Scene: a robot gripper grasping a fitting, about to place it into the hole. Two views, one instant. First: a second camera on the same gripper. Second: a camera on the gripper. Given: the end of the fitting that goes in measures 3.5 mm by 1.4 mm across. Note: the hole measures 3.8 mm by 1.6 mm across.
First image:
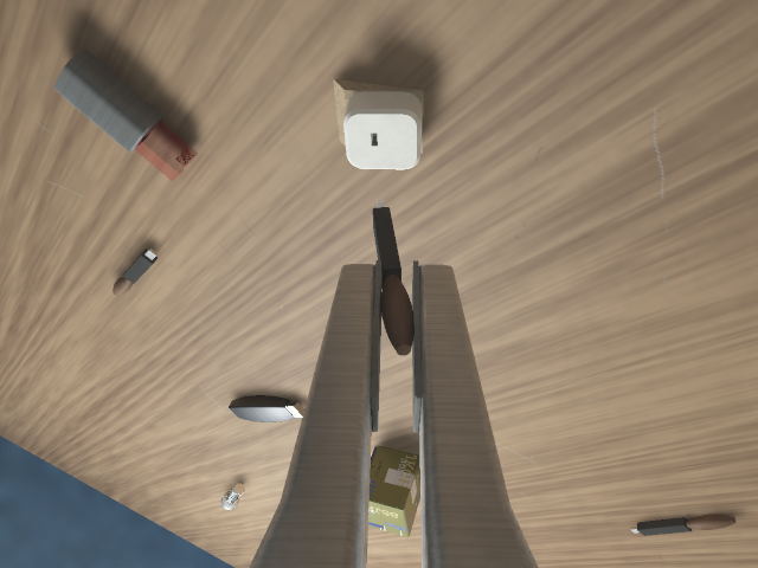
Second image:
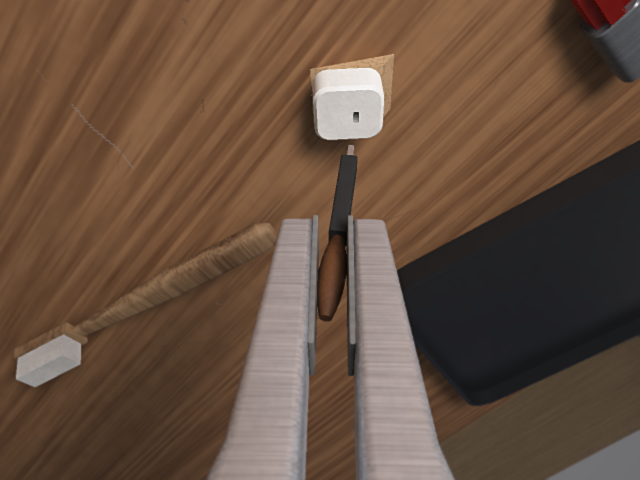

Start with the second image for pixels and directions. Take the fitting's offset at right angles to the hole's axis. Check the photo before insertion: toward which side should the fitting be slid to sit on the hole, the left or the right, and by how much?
The right, 2.3 mm
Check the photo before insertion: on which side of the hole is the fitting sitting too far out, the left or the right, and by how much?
The left, 2.3 mm
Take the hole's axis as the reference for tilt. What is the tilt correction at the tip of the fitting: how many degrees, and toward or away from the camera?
5° away from the camera
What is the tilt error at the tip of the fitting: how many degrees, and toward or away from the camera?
5° toward the camera
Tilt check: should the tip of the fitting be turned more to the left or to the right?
left
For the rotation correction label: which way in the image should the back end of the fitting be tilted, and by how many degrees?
Right, 11°
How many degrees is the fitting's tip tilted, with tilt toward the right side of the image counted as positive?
11°
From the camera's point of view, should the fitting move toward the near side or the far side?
Toward the far side.
